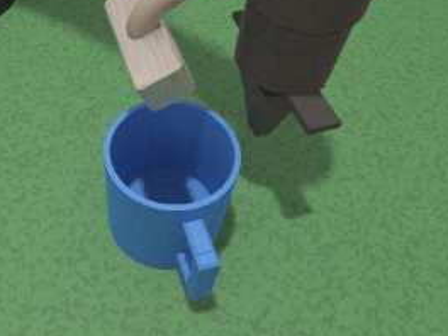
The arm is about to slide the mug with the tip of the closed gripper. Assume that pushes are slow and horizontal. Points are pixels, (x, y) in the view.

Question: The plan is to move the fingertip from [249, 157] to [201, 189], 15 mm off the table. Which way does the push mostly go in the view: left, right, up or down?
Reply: left

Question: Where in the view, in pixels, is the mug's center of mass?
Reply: [169, 197]

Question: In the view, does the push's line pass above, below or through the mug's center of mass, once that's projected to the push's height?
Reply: Through it

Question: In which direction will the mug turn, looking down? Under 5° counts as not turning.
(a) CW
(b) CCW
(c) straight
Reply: c
